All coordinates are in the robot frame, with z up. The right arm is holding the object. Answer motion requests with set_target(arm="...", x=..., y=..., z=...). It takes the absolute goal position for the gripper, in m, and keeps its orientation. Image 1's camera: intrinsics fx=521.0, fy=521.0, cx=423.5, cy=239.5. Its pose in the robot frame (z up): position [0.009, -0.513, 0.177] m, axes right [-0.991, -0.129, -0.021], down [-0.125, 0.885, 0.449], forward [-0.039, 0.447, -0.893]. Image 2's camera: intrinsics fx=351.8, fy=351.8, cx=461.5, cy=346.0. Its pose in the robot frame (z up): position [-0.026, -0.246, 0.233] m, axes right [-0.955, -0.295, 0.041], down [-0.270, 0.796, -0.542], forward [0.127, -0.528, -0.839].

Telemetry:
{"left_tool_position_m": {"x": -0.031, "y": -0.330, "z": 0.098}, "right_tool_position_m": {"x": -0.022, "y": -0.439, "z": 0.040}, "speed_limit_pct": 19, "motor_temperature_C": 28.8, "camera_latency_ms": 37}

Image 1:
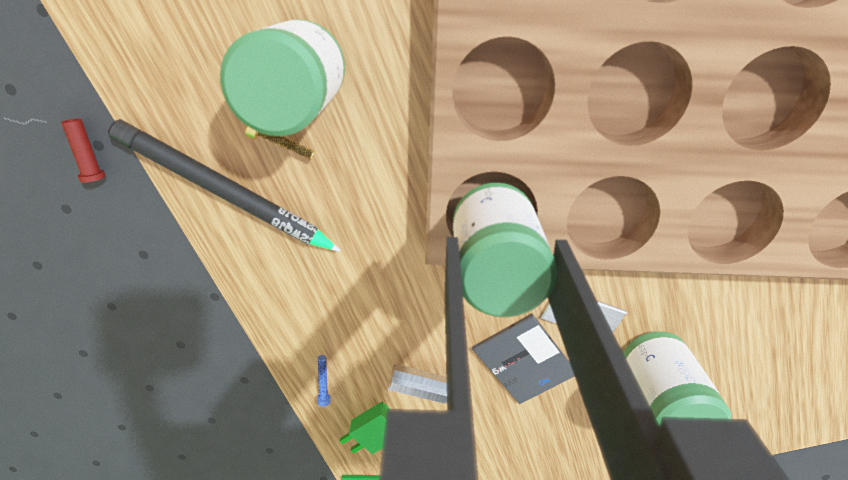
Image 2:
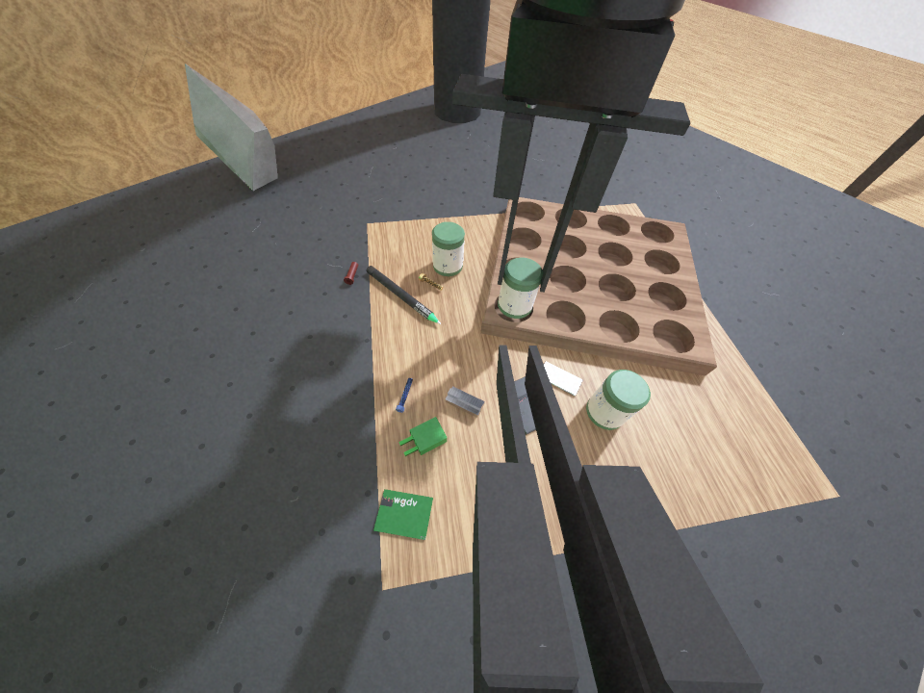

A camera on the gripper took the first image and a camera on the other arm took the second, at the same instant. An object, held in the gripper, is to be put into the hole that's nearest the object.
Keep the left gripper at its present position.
set_target(arm="left", x=-0.031, y=-0.330, z=0.098)
